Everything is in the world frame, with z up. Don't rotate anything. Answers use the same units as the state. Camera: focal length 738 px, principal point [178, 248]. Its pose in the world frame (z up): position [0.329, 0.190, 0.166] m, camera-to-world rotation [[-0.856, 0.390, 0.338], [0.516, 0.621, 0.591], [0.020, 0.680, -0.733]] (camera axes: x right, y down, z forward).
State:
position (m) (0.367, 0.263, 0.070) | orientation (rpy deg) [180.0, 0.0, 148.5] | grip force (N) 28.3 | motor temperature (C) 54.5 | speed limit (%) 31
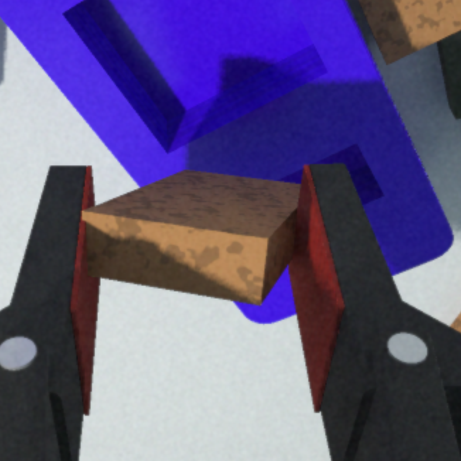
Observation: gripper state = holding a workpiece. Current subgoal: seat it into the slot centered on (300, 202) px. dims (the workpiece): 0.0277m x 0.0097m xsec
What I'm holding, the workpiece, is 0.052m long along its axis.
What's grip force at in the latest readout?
28.3 N
